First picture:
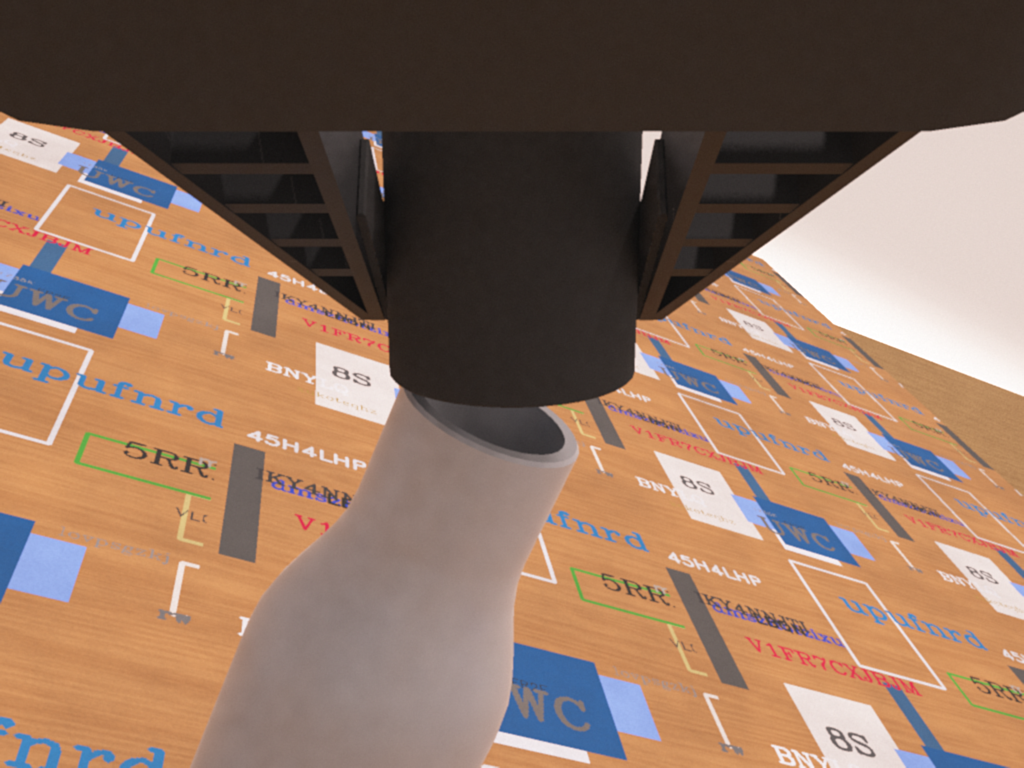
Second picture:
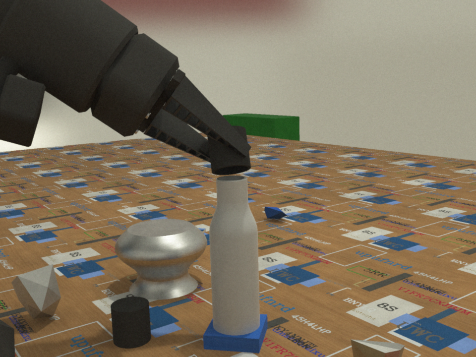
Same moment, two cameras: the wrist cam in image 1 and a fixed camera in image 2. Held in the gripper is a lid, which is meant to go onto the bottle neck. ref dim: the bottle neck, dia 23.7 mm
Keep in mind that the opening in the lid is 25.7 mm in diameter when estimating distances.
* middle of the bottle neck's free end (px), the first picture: [493, 411]
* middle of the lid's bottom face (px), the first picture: [512, 370]
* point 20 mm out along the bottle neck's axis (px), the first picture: [558, 268]
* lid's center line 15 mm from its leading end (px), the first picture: [512, 249]
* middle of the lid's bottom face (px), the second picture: [231, 170]
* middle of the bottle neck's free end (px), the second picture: [231, 178]
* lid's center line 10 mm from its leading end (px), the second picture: [229, 157]
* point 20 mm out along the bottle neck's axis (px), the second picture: [230, 151]
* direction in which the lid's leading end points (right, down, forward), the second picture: [0.13, 0.97, -0.21]
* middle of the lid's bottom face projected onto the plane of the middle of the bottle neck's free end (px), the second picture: [231, 178]
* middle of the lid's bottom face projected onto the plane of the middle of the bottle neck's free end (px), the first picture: [493, 411]
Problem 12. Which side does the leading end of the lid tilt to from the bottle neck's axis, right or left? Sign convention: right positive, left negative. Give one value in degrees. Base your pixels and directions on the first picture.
23
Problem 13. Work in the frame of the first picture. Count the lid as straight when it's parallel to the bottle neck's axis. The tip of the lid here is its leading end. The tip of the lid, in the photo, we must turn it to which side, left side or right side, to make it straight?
left
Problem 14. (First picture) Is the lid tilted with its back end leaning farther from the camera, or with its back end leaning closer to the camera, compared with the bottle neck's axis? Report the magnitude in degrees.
1° farther
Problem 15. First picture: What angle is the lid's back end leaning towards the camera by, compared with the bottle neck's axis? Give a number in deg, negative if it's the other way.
-1
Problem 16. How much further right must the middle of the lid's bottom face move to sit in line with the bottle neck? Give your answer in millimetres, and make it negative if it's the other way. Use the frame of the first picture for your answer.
0
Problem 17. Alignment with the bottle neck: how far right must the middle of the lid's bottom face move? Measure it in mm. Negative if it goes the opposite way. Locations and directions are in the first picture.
0
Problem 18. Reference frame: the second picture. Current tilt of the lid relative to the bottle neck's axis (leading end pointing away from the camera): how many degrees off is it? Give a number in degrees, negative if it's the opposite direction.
-23
